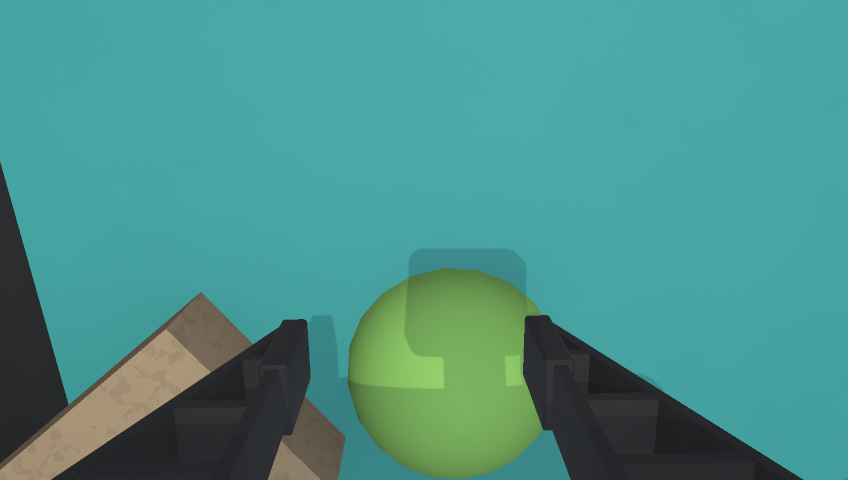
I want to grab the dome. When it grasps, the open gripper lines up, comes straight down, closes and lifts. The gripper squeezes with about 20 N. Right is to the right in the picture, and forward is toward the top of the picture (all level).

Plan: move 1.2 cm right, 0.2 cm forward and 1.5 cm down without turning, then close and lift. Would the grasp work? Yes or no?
No
